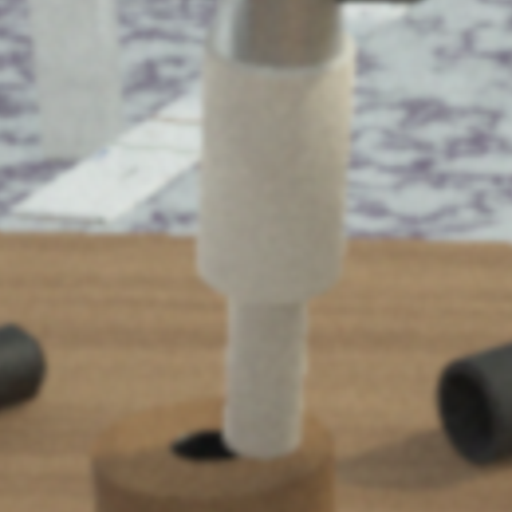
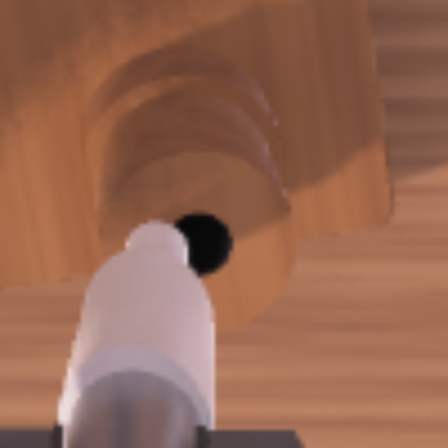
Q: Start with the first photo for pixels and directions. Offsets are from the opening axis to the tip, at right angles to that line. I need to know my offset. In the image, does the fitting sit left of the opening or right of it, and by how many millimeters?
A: Right of it, 4.4 mm
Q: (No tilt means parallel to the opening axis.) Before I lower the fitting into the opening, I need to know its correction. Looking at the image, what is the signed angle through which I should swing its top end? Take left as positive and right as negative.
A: 5°
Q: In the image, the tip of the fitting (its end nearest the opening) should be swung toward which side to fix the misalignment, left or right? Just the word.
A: right
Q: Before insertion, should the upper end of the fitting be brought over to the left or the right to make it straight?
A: left
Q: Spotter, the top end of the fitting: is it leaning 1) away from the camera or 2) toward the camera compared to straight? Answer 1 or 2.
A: 2
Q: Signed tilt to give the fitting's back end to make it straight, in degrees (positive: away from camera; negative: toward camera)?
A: +6°
